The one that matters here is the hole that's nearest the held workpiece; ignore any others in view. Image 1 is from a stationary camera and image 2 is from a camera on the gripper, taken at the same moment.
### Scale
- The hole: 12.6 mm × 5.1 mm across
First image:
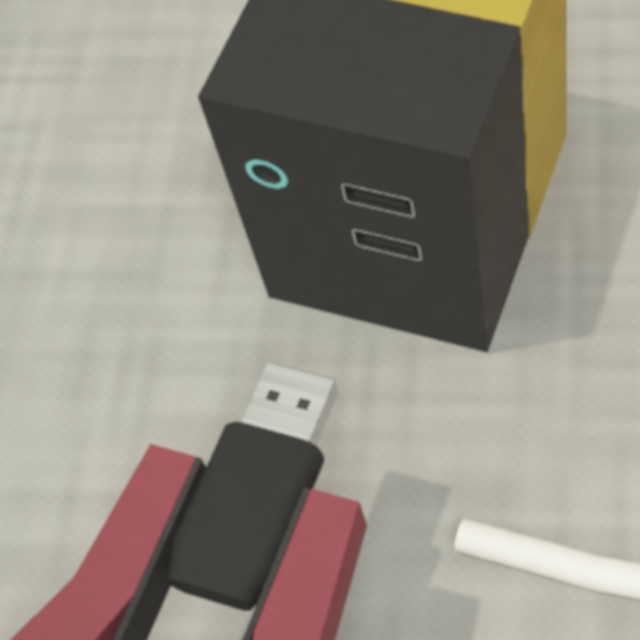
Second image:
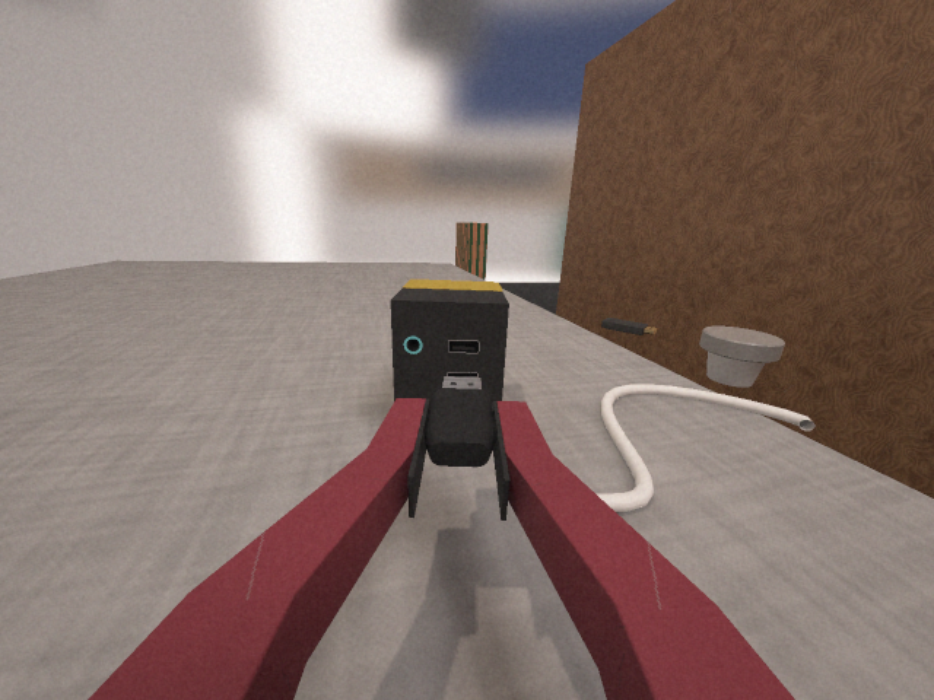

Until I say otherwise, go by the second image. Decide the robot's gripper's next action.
It's lined up and straight, so push it straight in.
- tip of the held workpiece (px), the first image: (303, 376)
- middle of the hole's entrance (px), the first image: (378, 200)
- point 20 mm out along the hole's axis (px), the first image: (338, 294)
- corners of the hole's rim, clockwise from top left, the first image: (342, 184), (410, 200), (413, 216), (346, 200)
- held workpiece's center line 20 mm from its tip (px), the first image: (256, 484)
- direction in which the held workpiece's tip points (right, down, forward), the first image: [0.30, -0.83, 0.48]
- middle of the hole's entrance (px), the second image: (463, 346)
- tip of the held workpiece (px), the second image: (462, 382)
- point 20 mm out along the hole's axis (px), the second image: (463, 364)
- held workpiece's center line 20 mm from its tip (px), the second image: (461, 413)
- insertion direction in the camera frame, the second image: [0.00, -0.33, 0.94]
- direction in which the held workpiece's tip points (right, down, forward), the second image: [0.00, -0.33, 0.94]
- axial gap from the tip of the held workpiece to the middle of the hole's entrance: 36.2 mm
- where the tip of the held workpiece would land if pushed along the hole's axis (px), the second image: (463, 347)
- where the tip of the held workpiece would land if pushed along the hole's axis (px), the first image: (377, 200)
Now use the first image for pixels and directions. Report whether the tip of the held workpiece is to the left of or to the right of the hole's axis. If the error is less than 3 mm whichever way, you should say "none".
none
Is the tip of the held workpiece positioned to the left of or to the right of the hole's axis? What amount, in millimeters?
0.0 mm
